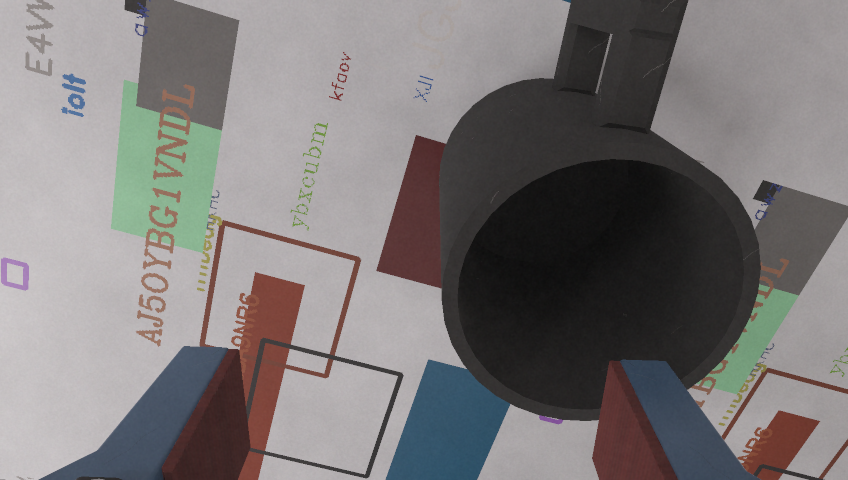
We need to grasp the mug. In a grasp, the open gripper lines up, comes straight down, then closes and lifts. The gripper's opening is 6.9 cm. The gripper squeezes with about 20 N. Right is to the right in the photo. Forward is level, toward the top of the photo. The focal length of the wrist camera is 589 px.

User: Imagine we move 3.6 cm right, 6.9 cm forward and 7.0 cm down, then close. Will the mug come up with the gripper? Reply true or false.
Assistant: true

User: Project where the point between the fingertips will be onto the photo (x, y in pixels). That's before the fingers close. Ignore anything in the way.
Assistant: [568, 10]

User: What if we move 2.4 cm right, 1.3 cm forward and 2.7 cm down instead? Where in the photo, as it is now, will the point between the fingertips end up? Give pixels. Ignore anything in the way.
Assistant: [529, 281]
